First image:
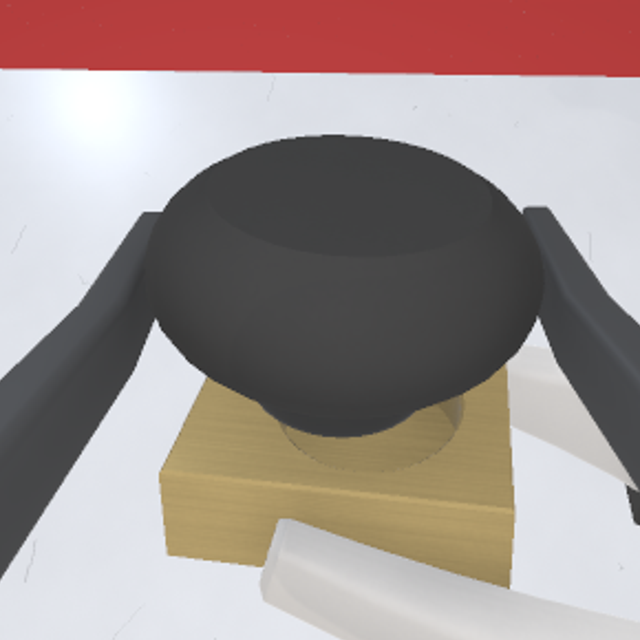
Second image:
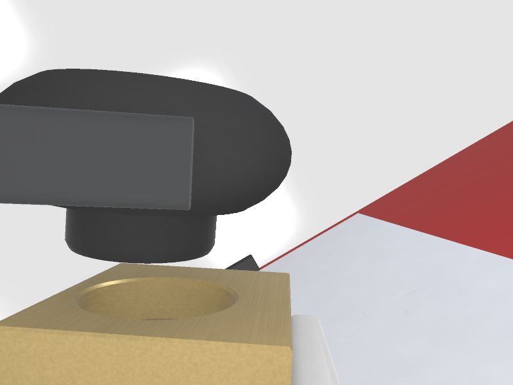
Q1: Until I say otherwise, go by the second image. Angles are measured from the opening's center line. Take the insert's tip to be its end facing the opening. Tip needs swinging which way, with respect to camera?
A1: Toward the camera.
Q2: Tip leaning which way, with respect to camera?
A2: Away from the camera.
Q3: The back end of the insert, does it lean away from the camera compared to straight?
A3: No
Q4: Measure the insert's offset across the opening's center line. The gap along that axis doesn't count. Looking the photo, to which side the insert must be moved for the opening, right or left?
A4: Right
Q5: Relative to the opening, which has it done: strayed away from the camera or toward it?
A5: away
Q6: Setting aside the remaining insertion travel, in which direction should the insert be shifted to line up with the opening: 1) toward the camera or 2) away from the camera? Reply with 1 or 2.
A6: 1
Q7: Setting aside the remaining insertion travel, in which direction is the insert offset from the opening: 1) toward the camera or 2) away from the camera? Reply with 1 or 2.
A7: 2
